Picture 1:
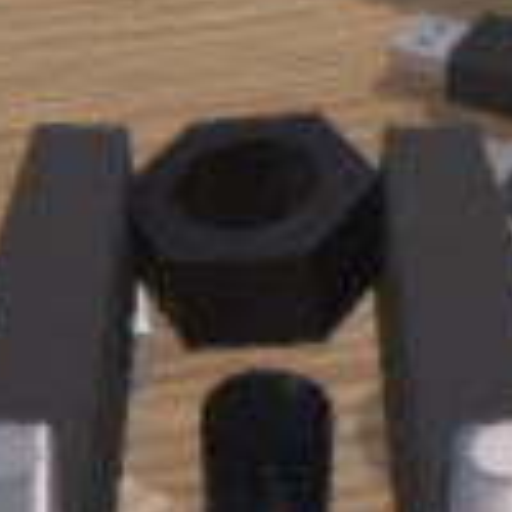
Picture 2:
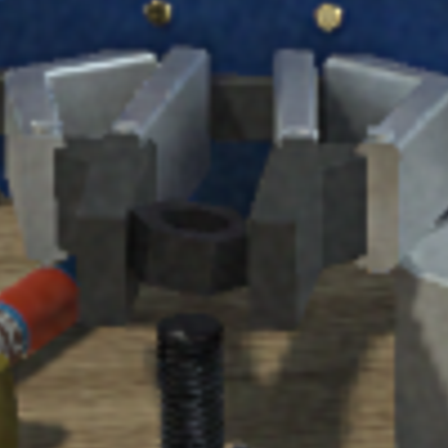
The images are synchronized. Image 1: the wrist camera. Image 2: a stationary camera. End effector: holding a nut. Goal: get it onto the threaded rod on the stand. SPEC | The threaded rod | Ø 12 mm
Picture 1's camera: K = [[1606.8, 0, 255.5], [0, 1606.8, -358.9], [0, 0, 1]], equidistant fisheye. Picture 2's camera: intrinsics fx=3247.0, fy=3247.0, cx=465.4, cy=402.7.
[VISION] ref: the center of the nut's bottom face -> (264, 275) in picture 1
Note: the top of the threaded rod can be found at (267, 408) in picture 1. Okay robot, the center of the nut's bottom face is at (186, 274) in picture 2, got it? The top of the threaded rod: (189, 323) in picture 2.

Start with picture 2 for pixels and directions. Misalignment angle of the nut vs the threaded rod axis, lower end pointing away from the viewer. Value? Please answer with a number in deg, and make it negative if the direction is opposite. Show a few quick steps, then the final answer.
If it were straight, the nut would be seen about 70° from end-on
It's seen about 71° from end-on
Its rear end leans 71 - 70 = 1° away from the viewer, so its lower end points toward the viewer
Final answer: -1

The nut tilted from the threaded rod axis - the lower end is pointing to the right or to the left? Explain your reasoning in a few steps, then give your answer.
Lower end at (186, 274)
10 mm back along its center line: (193, 220)
If it were straight, that would be at (185, 220)
The difference has a component of 8.7 px to the right
At about 5.81 px/mm, that's 8.7 / 5.81 = 1.5 mm
Its rear end leans asin(1.5 / 10) = 9° that way, so its lower end points to the left
Final answer: Left

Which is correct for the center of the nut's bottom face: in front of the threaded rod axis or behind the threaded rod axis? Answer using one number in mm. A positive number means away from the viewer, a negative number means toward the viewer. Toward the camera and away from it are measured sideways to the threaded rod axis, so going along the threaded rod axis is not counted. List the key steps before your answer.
Picture 2: lower end at (186, 274), threaded rod at (189, 323)
Picture 1: lower end at (264, 275), threaded rod at (267, 408)
Let g be the gap along the axis, d the offset away from picture 2's camera, and s the offset to the right in picture 2
s ≈ -0.4 mm
In picture 2 it looks 8.5 mm out along the axis: 0.93 g + 0.36 d = 8.5
In picture 1 it looks 11.6 mm out along the axis: 0.72 g - 0.69 d - 0.09 s = 11.6
Solving: g = 11.1 mm, d = -5.1 mm
Final answer: -5.1

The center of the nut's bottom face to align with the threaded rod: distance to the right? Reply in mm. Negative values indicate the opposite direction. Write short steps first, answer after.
Lower end at (186, 274), threaded rod at (189, 323)
Gap along the axis ≈ 11.1 mm
Pushed straight on, it lands at (187, 334)
Its miss has a component of 2.1 px to the left
Scale that way ≈ 5.71 px/mm
Offset = 2.1 / 5.71 = 0.4 mm
Final answer: 0.4
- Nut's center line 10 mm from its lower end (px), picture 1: (246, 185)
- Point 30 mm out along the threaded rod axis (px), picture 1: (268, 128)
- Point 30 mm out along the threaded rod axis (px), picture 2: (186, 161)
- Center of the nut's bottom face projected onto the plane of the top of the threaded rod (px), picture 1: (264, 369)
